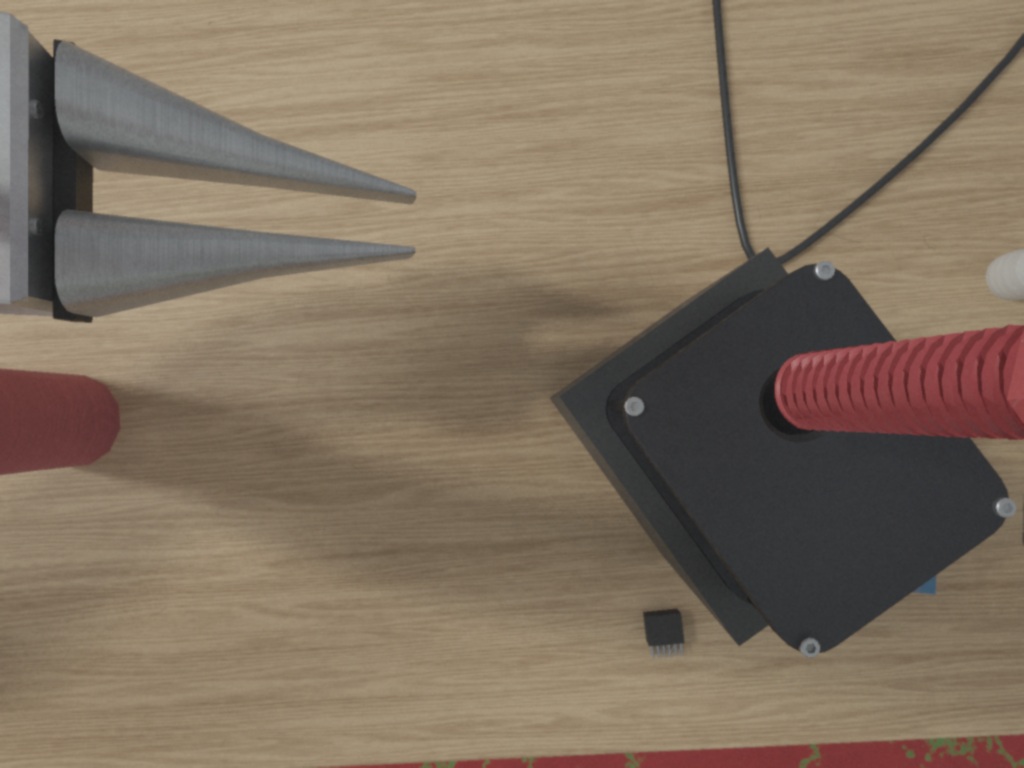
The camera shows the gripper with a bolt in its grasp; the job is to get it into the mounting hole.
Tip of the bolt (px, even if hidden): (806, 390)
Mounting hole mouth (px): (798, 402)
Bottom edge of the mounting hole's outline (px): (800, 436)
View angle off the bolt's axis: 41°
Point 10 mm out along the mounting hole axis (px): (815, 403)
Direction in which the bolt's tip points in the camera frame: [-0.21, 0.05, 0.98]
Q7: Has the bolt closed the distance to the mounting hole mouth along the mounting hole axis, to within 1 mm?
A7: No
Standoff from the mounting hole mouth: 35 mm
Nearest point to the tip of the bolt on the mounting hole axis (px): (868, 403)
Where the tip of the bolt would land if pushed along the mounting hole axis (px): (749, 392)
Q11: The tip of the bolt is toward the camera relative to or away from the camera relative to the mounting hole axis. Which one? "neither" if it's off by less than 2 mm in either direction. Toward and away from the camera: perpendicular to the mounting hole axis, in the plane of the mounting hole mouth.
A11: Toward
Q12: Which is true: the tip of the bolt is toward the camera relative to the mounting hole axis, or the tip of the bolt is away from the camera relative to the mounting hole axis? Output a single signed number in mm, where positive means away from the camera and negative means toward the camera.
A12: -16
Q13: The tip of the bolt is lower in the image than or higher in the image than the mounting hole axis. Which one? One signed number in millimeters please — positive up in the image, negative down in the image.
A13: 3
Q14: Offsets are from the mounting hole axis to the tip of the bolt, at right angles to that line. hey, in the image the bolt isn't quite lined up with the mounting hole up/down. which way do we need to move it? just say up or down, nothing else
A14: down
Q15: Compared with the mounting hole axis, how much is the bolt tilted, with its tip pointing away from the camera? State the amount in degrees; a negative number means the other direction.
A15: -14
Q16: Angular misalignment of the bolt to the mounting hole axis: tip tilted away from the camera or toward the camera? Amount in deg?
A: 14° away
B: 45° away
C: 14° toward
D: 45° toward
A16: C
